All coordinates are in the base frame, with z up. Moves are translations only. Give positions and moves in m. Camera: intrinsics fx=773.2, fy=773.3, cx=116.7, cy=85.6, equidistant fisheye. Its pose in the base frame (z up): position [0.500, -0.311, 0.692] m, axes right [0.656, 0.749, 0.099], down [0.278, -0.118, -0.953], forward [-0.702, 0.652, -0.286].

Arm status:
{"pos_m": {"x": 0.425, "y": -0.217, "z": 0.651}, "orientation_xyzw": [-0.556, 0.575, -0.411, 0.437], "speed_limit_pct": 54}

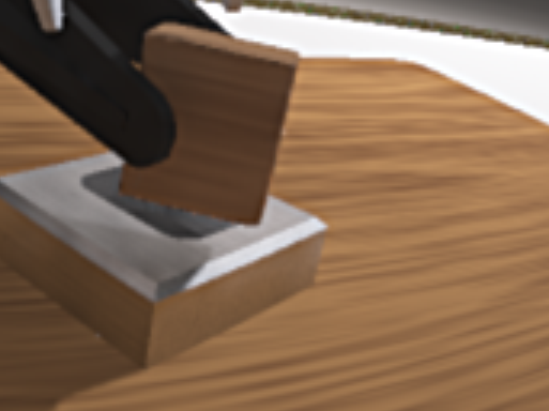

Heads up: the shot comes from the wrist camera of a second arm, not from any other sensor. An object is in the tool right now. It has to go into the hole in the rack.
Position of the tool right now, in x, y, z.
{"x": 0.425, "y": -0.217, "z": 0.651}
